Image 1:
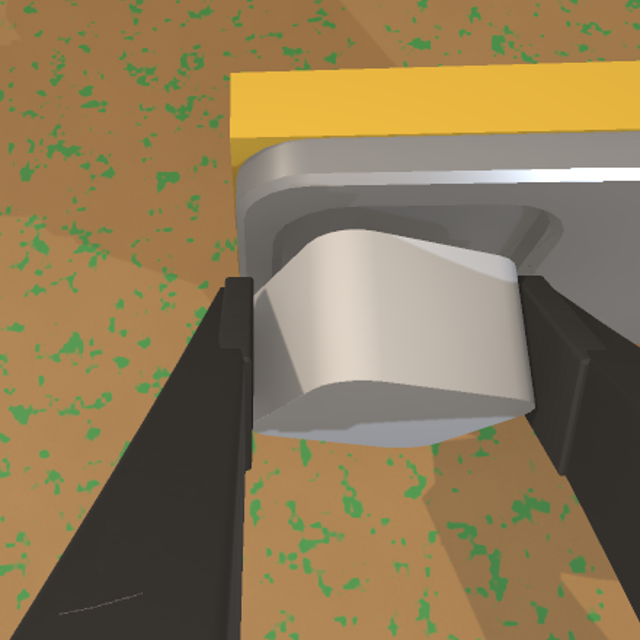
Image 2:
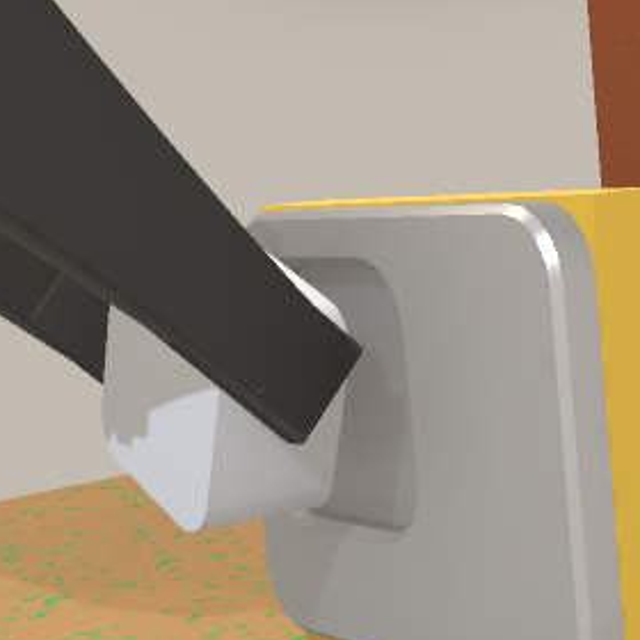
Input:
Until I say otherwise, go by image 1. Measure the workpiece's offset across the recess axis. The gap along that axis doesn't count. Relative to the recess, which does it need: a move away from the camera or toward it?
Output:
away
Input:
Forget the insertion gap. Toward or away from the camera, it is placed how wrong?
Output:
Too much toward the camera
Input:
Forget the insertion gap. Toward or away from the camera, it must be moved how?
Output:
Away from the camera
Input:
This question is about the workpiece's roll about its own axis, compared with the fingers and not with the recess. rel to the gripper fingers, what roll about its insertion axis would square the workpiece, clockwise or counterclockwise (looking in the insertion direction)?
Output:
counterclockwise
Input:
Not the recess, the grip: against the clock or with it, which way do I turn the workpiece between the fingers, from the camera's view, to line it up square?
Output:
against
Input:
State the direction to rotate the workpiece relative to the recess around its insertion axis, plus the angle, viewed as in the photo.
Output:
counterclockwise, 23°
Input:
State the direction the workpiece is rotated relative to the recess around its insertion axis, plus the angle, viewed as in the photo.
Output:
clockwise, 23°
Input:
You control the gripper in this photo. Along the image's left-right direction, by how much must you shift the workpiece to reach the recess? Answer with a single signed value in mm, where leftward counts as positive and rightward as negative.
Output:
-5.4 mm
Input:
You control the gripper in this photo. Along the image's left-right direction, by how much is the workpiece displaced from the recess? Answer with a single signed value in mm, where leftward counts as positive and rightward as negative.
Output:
+5.4 mm
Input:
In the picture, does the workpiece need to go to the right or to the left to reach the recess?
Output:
It needs to go to the right.
